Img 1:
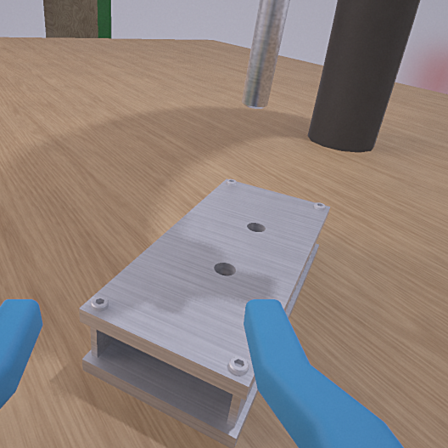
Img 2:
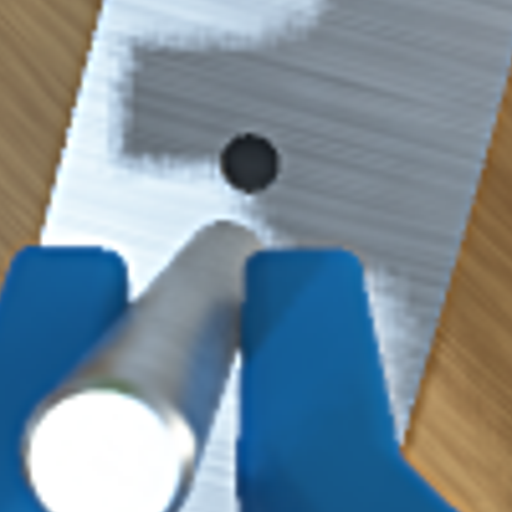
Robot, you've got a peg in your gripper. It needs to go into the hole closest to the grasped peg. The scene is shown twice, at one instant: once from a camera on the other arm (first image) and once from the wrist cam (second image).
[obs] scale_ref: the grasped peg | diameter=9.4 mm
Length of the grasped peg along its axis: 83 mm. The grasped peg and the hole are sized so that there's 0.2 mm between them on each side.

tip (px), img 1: (254, 105)
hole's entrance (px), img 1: (224, 269)
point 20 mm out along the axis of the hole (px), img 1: (231, 230)
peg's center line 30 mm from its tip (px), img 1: (272, 12)
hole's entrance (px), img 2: (249, 163)
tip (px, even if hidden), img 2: (225, 261)
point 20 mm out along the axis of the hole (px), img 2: (246, 179)
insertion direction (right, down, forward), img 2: [-0.01, 0.00, 1.00]
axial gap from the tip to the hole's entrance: 71.3 mm
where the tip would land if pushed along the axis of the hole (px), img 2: (244, 180)
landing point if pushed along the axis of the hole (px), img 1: (227, 265)

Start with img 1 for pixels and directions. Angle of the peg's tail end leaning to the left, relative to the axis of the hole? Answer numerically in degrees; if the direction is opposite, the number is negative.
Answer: -2

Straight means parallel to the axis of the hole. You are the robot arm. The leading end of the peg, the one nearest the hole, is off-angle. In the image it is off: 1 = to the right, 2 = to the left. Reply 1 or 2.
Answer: 2

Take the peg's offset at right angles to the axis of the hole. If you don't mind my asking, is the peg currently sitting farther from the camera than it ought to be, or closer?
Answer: farther

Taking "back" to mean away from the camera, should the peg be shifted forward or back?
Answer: forward

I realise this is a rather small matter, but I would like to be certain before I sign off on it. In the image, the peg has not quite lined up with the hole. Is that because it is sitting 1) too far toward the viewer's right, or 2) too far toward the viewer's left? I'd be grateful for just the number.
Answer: 1

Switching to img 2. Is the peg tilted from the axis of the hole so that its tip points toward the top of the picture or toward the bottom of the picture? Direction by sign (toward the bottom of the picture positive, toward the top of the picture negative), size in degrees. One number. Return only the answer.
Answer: +3

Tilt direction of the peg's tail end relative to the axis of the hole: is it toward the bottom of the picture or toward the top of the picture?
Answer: up
